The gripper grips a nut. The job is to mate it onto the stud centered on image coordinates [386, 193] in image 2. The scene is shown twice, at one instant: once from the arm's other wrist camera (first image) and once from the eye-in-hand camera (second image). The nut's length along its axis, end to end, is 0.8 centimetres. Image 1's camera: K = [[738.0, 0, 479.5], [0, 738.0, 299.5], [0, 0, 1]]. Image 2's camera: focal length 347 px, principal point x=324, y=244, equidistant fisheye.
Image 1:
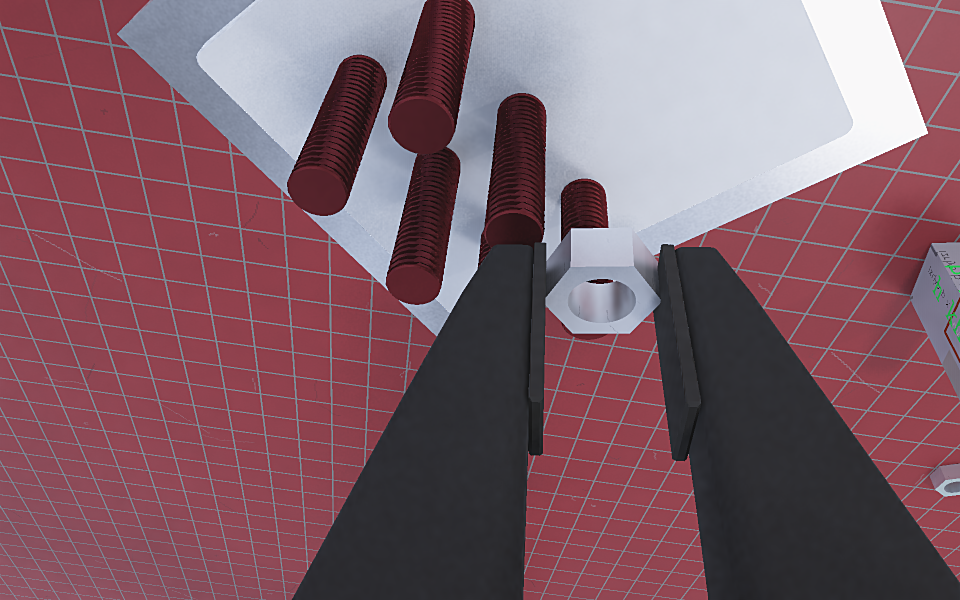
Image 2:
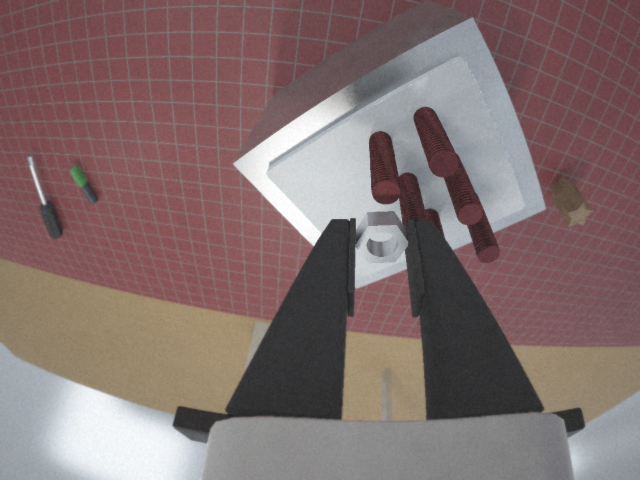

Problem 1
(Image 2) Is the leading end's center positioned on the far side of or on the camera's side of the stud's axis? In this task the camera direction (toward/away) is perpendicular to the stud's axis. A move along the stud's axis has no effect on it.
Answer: far side
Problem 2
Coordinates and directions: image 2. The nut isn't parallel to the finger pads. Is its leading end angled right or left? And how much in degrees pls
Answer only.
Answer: left, 1°
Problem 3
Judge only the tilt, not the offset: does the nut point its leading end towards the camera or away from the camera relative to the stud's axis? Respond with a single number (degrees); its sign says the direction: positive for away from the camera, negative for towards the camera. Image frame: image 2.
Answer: 5
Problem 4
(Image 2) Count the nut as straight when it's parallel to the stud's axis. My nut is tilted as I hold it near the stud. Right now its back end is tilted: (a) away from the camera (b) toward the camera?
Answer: b
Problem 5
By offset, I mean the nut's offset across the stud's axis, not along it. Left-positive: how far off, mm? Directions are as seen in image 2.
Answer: 3.0 mm
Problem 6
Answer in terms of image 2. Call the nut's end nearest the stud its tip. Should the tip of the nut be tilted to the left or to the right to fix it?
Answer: The tip should be tilted to the right.
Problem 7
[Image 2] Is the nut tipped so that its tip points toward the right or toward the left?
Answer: Its tip points toward the left.
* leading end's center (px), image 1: x=600, y=262
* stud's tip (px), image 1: x=588, y=322
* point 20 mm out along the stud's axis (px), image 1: x=592, y=412
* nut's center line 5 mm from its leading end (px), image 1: x=601, y=285
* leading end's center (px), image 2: x=380, y=229
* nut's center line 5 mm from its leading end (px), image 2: x=381, y=238
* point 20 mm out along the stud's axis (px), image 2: x=390, y=234
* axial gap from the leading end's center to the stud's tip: 1.0 mm
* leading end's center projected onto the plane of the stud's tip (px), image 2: x=380, y=228
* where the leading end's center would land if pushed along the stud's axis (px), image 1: x=600, y=258
